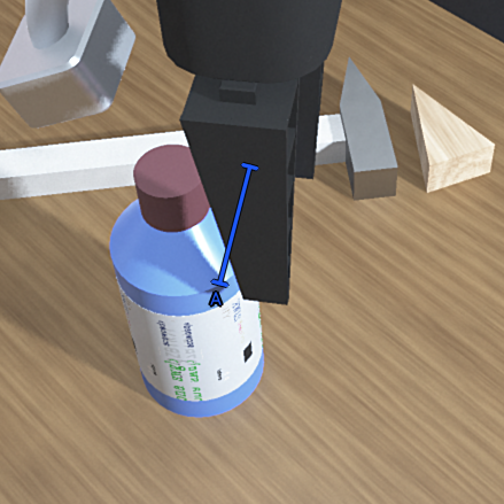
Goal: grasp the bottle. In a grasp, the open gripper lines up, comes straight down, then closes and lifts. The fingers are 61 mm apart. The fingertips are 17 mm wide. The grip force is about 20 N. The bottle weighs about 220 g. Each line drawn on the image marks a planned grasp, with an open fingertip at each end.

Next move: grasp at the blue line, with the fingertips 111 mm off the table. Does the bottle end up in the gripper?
No.
